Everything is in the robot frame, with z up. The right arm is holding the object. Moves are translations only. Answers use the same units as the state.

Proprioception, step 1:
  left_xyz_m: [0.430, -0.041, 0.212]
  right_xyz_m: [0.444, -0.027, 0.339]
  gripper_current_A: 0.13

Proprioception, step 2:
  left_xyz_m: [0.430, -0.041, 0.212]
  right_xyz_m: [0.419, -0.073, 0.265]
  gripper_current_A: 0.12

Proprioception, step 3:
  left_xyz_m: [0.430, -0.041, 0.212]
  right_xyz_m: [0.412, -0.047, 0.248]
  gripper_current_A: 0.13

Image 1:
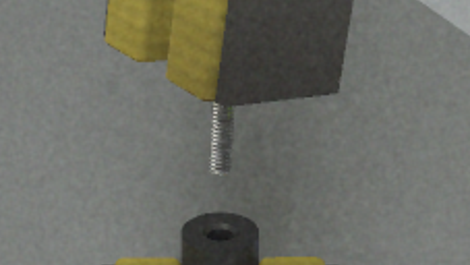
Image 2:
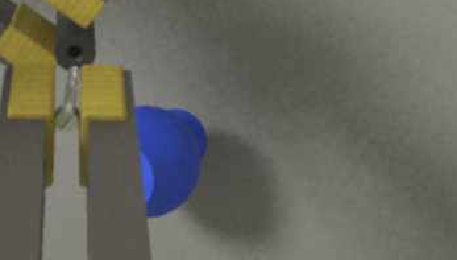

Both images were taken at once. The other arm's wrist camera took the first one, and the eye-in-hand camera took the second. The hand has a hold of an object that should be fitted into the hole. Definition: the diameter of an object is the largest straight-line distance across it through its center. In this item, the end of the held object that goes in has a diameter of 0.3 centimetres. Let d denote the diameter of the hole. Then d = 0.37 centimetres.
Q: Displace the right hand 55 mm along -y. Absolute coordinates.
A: [0.412, -0.102, 0.248]
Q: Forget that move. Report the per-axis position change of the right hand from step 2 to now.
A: [-0.007, 0.026, -0.017]
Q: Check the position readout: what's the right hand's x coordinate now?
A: 0.412
